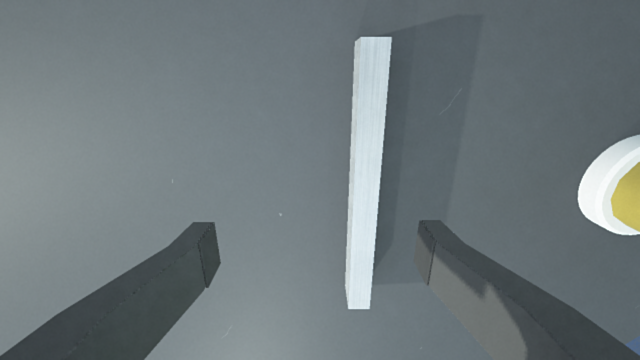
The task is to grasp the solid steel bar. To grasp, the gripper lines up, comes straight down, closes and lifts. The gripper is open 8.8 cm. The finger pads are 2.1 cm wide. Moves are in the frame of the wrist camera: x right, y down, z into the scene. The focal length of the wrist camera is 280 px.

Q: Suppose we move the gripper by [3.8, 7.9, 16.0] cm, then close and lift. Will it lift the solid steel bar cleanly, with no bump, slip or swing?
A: No.

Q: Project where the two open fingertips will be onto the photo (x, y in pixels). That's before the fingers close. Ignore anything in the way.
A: [313, 285] and [399, 284]

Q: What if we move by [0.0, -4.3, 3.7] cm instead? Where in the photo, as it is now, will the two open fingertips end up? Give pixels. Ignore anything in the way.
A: [241, 154] and [394, 153]

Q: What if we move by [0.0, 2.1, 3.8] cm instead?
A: [241, 264] and [393, 263]

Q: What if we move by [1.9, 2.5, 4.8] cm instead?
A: [276, 266] and [419, 265]

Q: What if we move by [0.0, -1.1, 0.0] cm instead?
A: [217, 217] and [415, 215]
